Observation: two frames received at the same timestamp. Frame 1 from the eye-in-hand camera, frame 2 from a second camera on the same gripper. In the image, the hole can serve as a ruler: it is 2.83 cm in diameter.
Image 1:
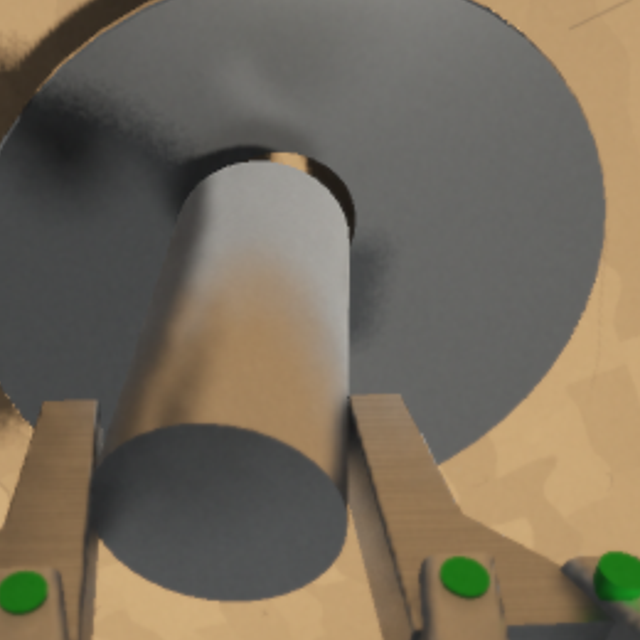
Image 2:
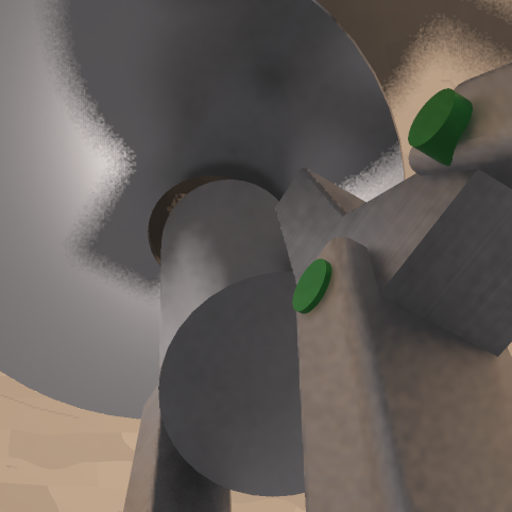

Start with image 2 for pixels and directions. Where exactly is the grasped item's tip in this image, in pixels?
(228,245)
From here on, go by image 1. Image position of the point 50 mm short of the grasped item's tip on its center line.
(226,457)
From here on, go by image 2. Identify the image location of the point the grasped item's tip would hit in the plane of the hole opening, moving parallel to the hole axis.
(228,229)
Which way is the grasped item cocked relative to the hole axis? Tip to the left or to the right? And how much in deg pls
left, 5.9 degrees
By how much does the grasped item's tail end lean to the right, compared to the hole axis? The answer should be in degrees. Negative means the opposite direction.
5.9
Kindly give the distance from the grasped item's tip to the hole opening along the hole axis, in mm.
8 mm
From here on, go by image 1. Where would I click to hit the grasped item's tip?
(261,242)
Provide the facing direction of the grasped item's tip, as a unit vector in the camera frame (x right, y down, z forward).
[0.12, -0.62, 0.78]
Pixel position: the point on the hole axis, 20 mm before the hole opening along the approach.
(292,295)
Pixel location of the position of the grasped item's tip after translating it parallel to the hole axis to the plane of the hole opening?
(255,217)
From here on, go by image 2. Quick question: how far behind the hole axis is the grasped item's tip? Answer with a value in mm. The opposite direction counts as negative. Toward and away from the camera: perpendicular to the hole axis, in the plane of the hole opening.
-2
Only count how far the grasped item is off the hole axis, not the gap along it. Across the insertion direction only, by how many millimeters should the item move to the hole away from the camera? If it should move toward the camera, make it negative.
+2 mm
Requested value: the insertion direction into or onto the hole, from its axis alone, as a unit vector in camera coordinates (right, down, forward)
[0.04, -0.41, 0.91]
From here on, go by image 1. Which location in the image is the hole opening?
(274,230)
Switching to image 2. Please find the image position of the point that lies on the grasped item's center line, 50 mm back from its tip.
(268,351)
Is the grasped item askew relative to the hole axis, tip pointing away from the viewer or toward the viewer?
away
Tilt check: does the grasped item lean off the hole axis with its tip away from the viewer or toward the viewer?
away
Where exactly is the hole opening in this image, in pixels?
(211,235)
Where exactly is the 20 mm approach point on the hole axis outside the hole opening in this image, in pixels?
(207,279)
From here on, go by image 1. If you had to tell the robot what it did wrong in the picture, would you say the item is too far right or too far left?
I'd say it's too far left.
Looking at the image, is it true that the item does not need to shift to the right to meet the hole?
No
